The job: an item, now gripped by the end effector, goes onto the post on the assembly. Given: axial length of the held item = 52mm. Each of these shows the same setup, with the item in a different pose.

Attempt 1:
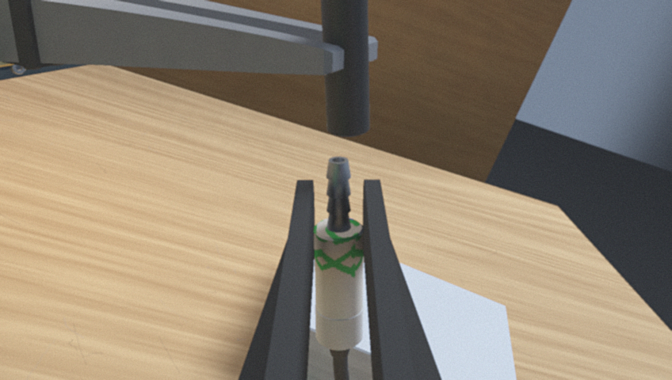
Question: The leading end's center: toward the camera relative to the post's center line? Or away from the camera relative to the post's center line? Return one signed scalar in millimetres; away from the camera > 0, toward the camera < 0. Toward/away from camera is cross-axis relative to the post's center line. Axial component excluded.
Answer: +3.6
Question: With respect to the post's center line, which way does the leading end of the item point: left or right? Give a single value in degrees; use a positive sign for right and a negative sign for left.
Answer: +2
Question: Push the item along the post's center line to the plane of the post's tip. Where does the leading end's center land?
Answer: (348, 154)
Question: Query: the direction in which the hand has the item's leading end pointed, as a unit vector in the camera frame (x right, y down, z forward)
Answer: [0.04, 0.89, 0.46]

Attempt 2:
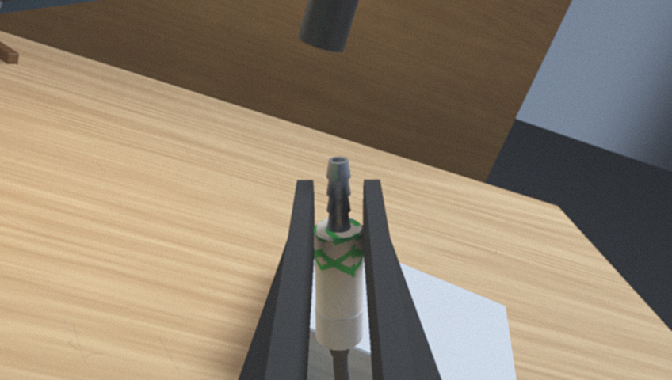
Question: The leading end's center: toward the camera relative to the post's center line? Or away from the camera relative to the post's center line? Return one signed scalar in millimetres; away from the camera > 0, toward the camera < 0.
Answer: -4.0
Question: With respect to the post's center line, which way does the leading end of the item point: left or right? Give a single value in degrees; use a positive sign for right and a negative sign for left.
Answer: -17
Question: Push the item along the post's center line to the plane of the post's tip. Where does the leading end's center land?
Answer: (322, 166)
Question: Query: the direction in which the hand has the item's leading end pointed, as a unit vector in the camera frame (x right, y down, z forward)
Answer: [-0.28, 0.87, 0.40]

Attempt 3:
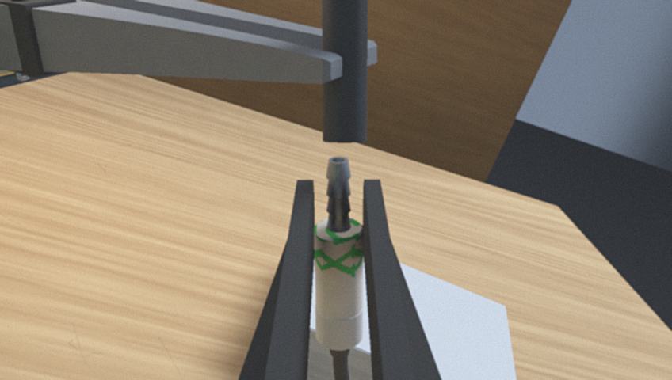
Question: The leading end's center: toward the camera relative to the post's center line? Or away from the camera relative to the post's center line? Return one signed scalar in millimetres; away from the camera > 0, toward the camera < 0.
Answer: -2.1
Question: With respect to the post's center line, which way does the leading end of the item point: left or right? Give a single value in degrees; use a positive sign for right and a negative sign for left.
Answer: 0
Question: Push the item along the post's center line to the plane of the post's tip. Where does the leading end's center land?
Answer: (344, 163)
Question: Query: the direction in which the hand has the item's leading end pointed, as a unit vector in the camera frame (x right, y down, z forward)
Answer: [0.00, 0.99, 0.14]

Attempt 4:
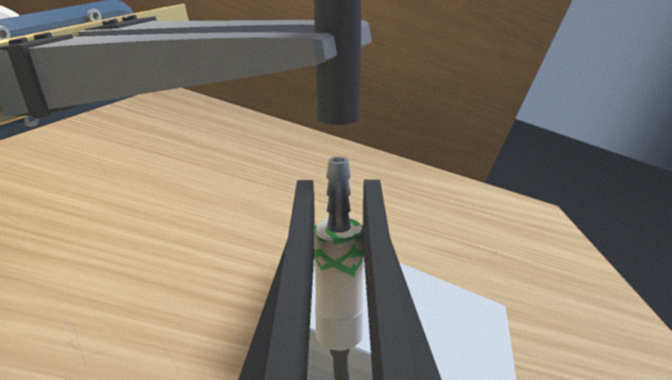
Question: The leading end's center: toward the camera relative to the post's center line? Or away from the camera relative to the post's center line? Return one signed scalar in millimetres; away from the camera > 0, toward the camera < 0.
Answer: -0.1
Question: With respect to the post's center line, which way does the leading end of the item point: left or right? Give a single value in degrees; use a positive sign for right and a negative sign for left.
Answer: 0
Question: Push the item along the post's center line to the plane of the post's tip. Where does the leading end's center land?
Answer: (338, 160)
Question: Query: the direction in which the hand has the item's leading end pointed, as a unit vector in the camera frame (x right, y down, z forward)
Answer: [0.01, 0.91, 0.41]

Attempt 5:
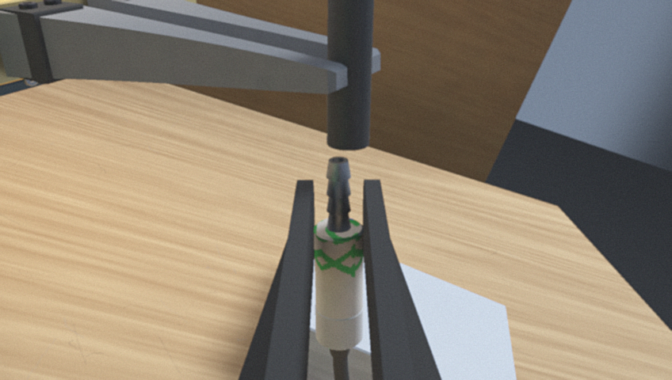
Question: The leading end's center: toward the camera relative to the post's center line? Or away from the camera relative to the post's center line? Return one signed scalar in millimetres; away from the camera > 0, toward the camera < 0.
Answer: +3.2
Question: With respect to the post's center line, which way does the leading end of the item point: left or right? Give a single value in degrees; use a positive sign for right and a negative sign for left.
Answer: -1
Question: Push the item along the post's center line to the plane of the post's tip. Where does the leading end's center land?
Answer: (347, 155)
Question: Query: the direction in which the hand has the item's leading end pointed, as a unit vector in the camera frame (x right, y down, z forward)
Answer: [-0.01, 0.93, 0.37]

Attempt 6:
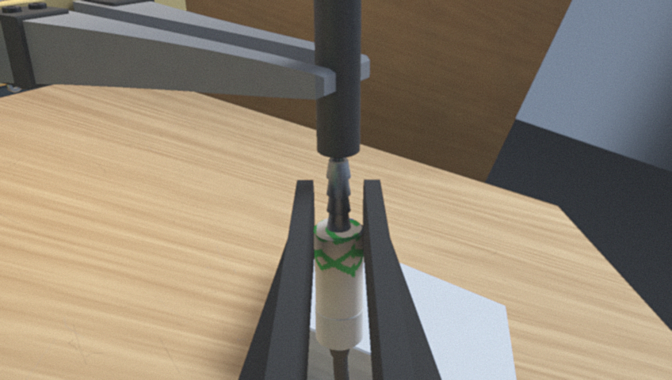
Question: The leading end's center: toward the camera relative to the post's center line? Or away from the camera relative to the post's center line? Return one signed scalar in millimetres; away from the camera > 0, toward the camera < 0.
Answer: 0.0
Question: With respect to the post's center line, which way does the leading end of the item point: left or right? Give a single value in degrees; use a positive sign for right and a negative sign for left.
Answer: 0
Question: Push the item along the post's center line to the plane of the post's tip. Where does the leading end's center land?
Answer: (338, 160)
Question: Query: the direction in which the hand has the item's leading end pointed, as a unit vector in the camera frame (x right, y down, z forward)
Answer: [0.01, 0.91, 0.41]

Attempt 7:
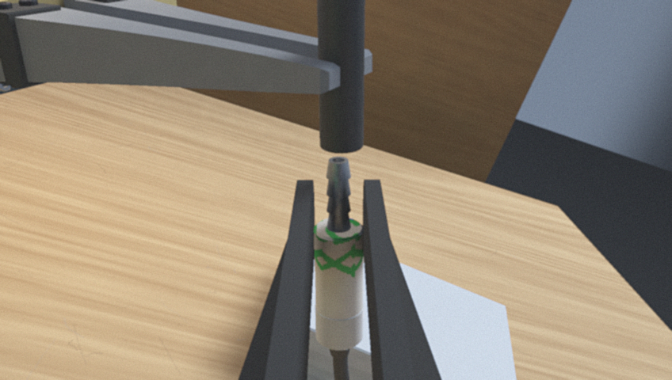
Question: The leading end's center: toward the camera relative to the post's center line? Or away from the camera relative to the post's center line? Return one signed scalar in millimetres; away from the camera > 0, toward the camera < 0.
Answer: -0.8
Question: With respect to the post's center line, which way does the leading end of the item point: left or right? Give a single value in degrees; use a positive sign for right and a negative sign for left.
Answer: 0
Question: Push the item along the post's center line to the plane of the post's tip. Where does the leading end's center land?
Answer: (341, 161)
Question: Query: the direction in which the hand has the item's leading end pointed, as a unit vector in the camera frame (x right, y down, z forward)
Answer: [0.01, 0.91, 0.41]

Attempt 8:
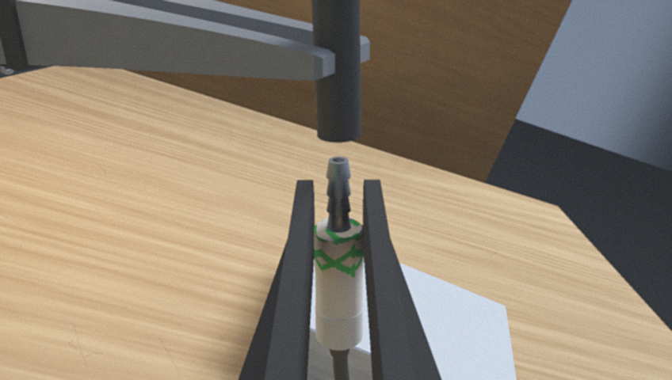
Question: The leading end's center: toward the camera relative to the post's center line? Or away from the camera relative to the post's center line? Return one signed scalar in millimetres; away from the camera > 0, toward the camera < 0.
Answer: -2.2
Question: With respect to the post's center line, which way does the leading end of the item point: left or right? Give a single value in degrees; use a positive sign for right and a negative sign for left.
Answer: +1
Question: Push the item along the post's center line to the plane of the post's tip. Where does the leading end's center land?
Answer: (339, 163)
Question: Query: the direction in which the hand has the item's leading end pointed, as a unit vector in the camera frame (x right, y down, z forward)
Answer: [0.03, 0.92, 0.38]
